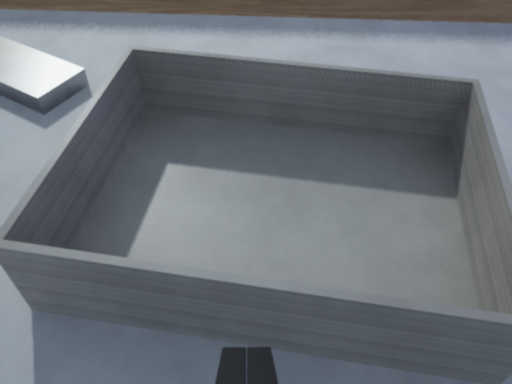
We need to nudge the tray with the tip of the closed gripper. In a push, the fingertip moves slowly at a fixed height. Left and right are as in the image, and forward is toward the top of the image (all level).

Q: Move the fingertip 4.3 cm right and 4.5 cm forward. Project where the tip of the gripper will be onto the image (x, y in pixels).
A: (350, 261)

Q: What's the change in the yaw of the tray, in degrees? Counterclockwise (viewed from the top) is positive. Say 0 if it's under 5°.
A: 15

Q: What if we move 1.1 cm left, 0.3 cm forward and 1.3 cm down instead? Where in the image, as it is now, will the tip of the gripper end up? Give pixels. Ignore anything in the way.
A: (217, 373)

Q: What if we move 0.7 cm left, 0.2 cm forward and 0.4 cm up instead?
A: (225, 357)
